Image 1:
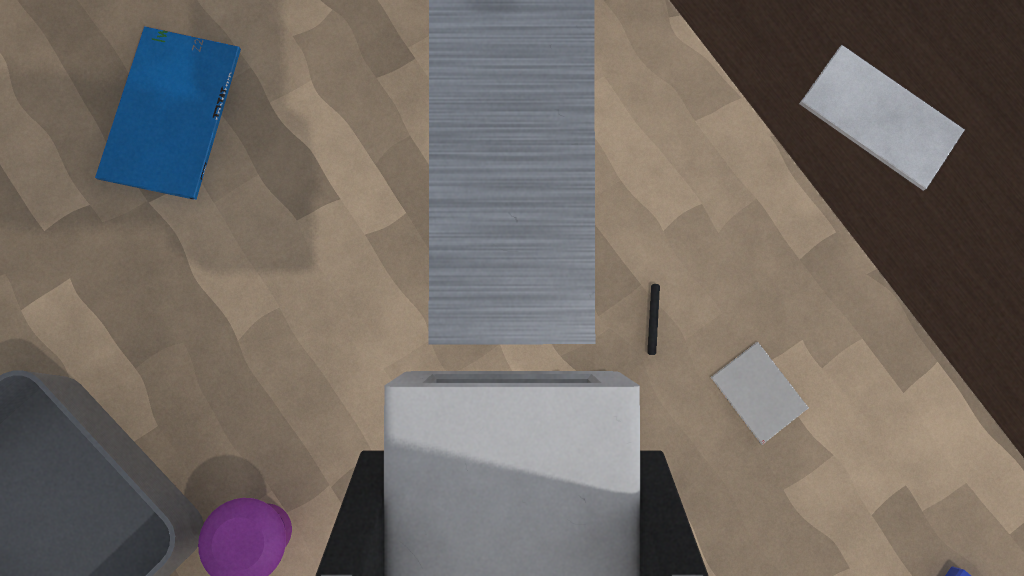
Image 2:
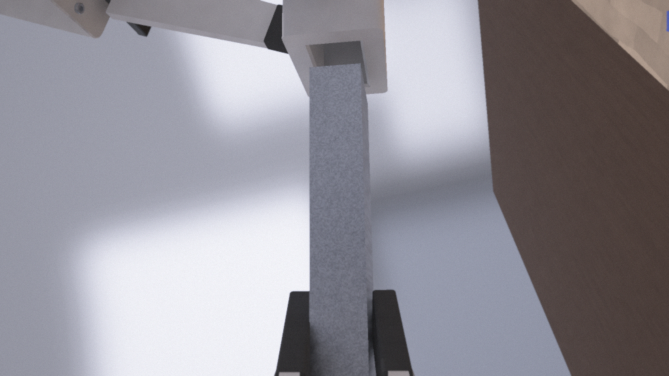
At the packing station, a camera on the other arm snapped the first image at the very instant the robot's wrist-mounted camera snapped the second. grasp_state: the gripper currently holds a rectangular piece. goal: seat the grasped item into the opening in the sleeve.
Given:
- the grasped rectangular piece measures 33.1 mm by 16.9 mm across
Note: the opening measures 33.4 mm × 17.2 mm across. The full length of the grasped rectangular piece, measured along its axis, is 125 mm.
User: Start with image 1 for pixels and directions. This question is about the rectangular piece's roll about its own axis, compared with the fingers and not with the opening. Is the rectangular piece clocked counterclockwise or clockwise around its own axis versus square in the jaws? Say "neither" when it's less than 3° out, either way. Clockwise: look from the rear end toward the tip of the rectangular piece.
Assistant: counterclockwise

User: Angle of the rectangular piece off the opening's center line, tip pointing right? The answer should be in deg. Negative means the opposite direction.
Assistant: 0

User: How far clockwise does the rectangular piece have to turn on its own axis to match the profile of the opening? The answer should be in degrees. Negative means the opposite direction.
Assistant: 0

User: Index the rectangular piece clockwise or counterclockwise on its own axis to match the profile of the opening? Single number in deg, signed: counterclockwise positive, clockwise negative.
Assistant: 0
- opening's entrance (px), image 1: [511, 378]
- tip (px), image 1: [511, 341]
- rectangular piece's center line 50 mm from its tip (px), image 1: [511, 104]
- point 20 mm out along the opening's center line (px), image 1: [511, 282]
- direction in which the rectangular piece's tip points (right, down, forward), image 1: [0.00, 1.00, -0.02]
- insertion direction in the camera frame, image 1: [0.00, 1.00, -0.02]
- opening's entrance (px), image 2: [340, 67]
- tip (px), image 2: [341, 87]
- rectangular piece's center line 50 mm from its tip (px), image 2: [343, 224]
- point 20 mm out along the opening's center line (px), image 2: [341, 119]
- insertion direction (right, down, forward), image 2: [-0.01, -0.97, 0.24]
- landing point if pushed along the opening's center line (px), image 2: [340, 67]
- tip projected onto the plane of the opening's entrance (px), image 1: [511, 378]
